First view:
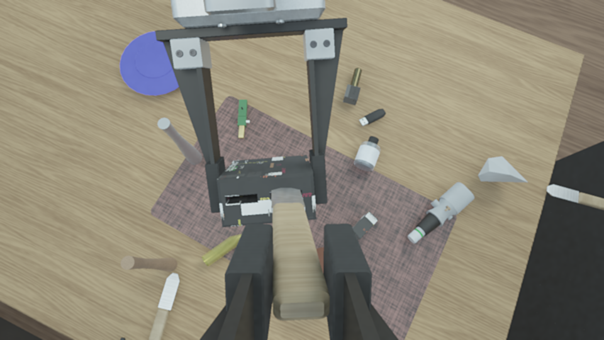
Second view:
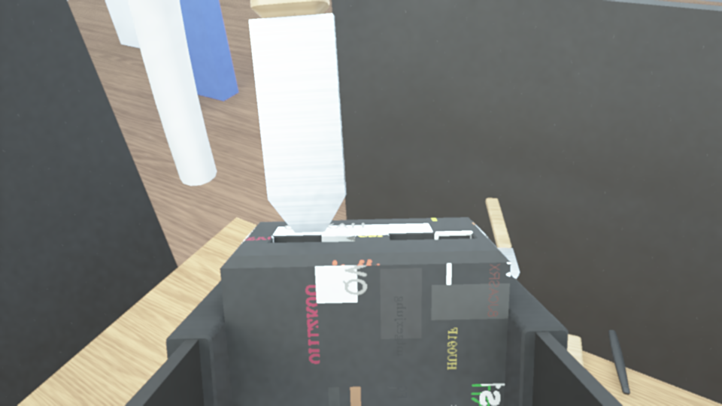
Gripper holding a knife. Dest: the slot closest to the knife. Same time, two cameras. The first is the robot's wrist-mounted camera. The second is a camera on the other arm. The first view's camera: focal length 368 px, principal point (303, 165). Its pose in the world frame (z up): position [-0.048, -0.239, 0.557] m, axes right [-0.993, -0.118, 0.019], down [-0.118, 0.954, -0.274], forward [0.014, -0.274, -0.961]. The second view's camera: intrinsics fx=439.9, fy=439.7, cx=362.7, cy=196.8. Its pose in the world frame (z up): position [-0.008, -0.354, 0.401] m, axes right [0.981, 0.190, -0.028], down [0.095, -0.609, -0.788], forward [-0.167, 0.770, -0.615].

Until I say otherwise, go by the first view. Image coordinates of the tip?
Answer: (285, 188)

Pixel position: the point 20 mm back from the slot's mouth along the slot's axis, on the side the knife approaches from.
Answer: (286, 204)

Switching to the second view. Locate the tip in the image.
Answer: (310, 231)

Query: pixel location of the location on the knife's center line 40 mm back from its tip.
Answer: (294, 43)

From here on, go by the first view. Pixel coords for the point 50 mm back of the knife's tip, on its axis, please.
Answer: (288, 212)

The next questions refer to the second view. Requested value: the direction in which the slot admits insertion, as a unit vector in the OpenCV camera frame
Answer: [0.02, 0.98, 0.21]

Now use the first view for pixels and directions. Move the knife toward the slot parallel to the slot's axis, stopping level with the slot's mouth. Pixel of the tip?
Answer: (285, 187)

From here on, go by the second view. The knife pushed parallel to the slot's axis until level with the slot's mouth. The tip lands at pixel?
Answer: (311, 245)

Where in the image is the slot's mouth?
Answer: (313, 238)

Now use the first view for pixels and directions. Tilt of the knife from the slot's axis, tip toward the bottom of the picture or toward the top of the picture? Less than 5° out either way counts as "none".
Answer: none

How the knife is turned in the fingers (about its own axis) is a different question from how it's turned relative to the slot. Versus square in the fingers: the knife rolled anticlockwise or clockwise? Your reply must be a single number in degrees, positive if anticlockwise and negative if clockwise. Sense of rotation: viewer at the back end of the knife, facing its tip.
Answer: 0

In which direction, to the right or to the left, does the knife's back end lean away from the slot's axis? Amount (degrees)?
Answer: right, 2°

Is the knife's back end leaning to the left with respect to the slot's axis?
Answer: no

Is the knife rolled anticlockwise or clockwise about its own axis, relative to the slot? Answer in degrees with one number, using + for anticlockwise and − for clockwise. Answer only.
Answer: -4

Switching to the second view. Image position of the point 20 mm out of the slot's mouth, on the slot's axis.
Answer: (309, 153)

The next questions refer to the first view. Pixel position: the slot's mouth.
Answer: (286, 195)

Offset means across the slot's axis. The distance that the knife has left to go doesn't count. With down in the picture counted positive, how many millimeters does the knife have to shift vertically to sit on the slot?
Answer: 5.1 mm

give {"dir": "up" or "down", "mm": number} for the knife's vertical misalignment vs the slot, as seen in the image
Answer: {"dir": "up", "mm": 5.1}

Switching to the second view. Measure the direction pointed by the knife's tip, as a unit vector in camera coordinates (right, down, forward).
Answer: [0.06, 0.98, 0.21]
